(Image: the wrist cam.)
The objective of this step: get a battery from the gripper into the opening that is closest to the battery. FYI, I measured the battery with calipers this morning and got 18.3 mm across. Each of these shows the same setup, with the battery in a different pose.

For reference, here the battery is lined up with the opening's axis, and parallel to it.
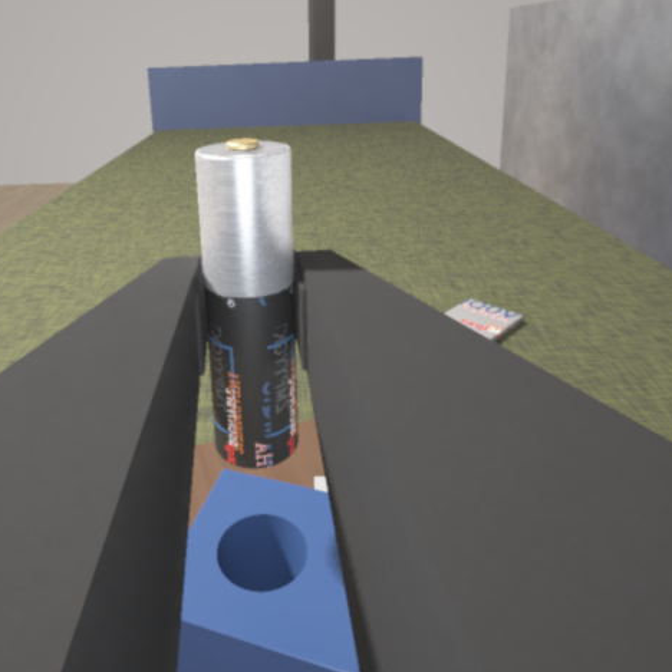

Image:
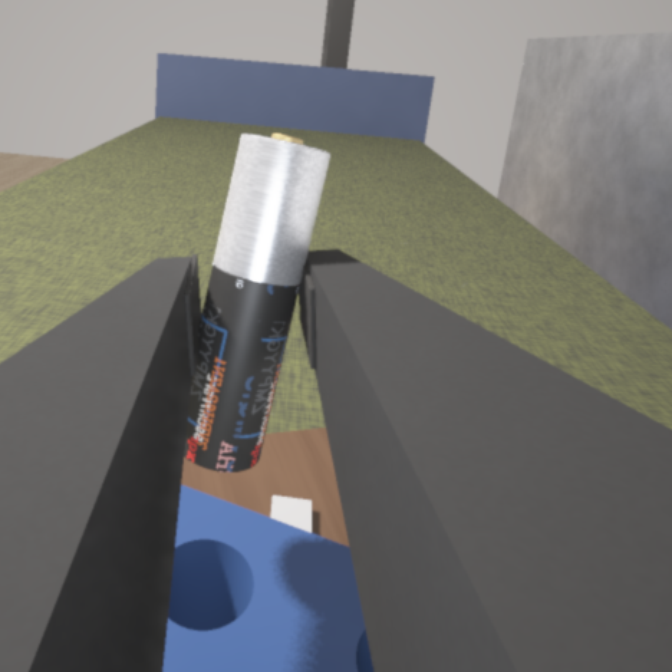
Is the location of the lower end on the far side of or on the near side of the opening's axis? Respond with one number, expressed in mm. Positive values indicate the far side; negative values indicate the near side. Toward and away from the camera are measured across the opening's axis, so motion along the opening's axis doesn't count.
6.1

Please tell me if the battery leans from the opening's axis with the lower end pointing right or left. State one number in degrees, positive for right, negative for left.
-8.2

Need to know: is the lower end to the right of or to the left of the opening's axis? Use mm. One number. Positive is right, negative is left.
0.6

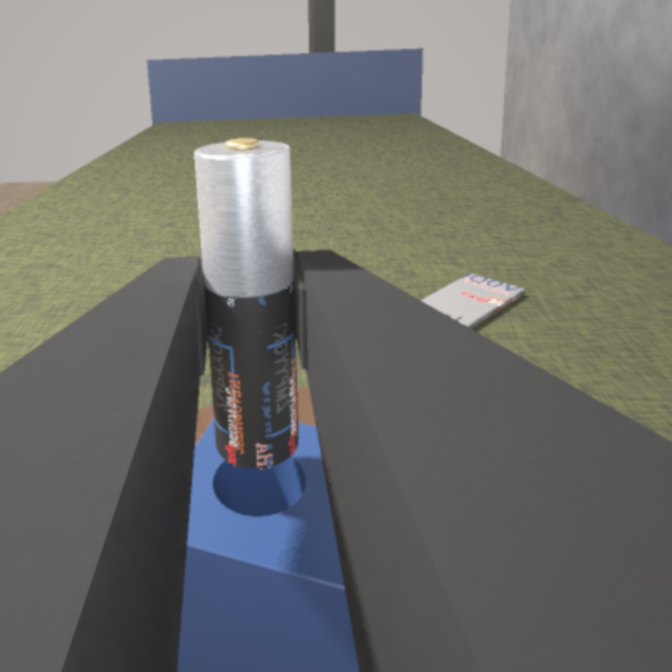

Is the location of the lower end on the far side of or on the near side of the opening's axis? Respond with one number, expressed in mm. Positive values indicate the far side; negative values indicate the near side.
-1.3

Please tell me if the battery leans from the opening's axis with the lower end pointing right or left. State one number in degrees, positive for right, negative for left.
0.2

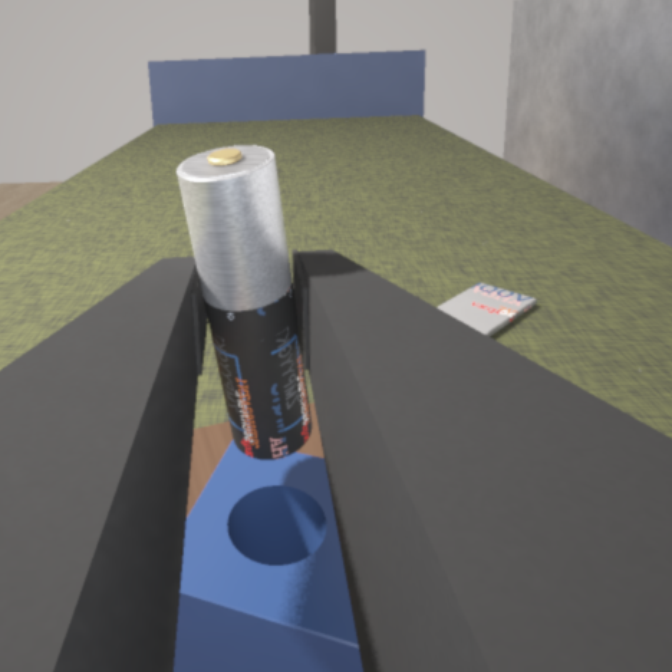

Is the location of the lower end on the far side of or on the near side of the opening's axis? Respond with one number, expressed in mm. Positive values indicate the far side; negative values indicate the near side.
12.1

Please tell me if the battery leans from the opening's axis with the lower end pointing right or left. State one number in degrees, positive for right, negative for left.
5.9

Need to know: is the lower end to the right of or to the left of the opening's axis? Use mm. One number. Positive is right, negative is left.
-0.2

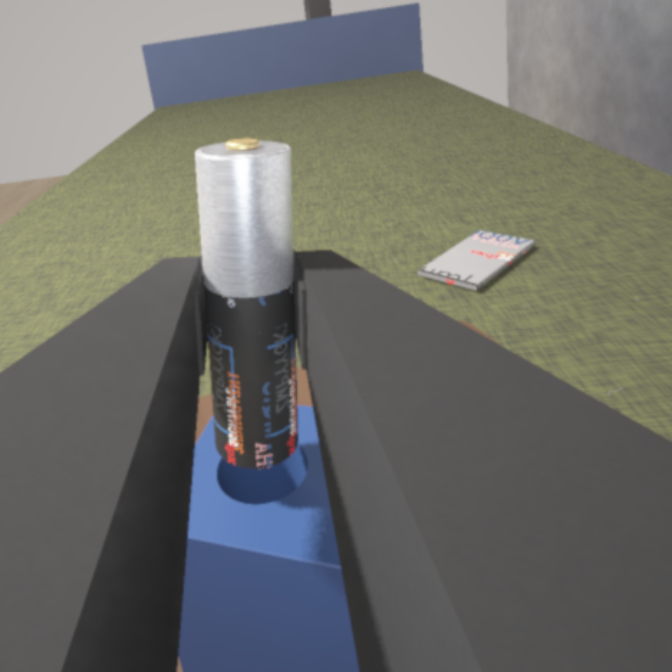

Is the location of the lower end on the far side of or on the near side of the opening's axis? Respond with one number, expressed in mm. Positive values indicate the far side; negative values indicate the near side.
-2.7

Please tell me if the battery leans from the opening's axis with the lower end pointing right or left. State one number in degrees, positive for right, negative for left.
-6.3

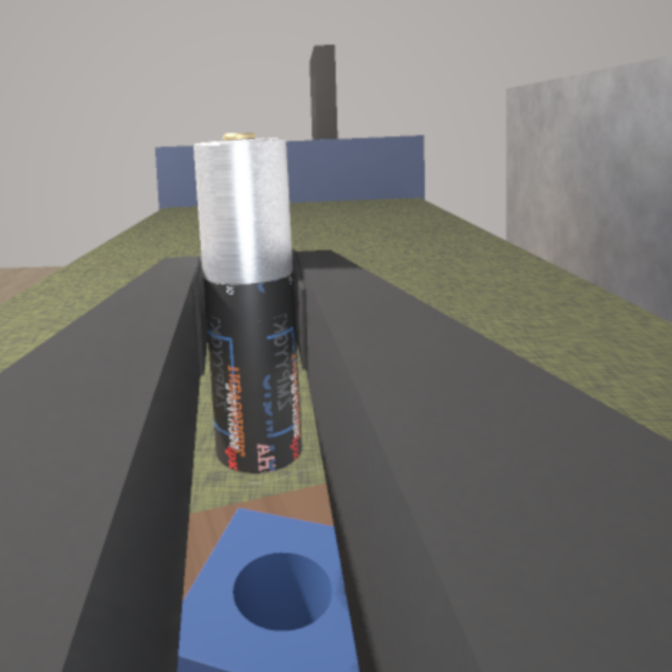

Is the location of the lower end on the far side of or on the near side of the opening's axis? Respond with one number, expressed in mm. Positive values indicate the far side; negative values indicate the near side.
1.9

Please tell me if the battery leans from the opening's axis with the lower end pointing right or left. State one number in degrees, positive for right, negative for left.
0.9

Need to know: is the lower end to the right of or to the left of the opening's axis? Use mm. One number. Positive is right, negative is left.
-3.5

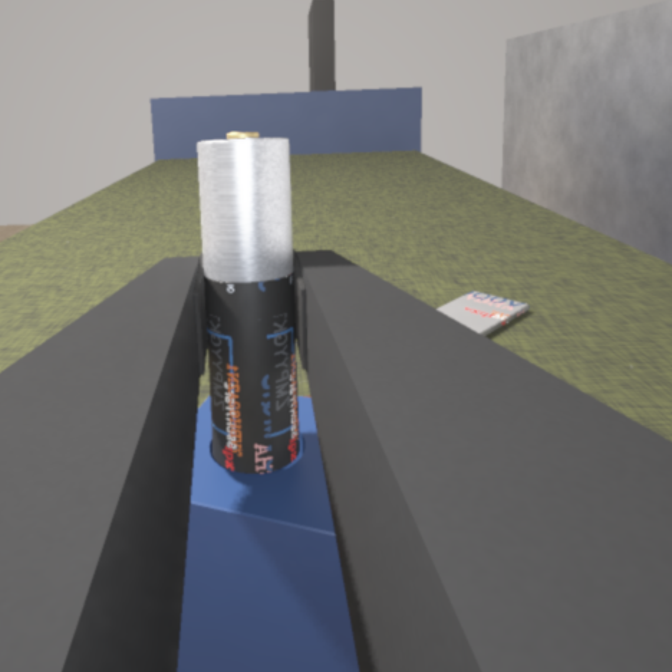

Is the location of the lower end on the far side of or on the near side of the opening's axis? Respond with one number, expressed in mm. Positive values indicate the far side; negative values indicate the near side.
-5.2

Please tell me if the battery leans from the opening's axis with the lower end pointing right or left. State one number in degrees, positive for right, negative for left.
-0.1

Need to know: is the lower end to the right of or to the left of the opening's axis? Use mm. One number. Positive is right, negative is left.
-0.3
